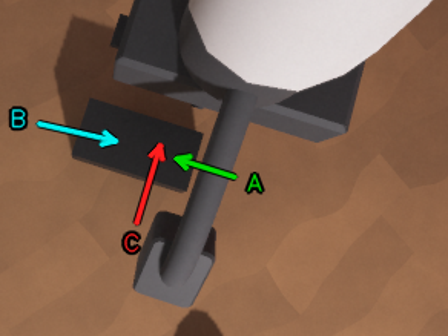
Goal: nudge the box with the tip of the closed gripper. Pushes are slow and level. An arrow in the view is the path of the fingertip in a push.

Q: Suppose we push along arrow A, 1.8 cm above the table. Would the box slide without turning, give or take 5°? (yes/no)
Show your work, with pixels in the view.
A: The push goes from (234, 176) to (176, 158).
In the view, it goes mostly left.
The center of mass is at (136, 146).
The push's line passes through the center of mass.
Pushing left, through the center of mass, slides it with almost no turn.
Answer: yes
